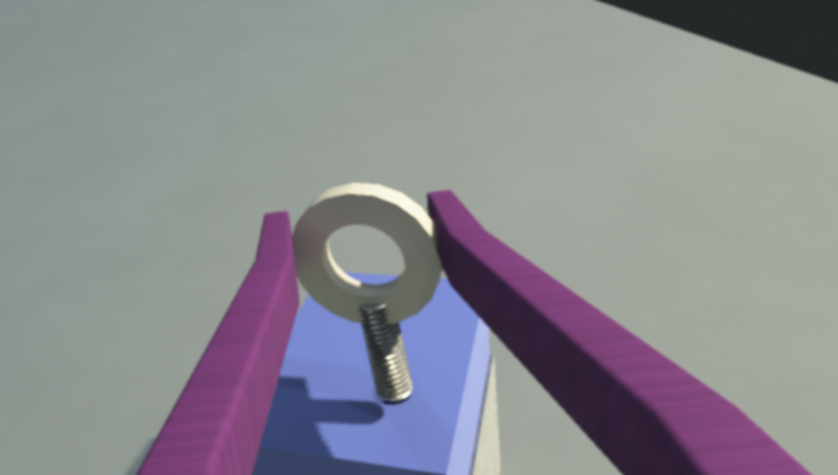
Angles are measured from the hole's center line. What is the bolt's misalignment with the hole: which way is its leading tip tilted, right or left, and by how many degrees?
Right, 5.6 degrees

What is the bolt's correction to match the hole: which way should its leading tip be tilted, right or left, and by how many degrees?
Left, 5.6 degrees

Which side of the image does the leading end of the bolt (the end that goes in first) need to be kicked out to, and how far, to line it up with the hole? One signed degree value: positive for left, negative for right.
5.6°

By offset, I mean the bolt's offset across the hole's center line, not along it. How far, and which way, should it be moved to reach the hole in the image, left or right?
1 mm left

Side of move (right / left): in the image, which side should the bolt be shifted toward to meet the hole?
Left

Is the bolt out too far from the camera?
No

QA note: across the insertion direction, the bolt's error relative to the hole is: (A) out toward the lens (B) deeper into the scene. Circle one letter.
A
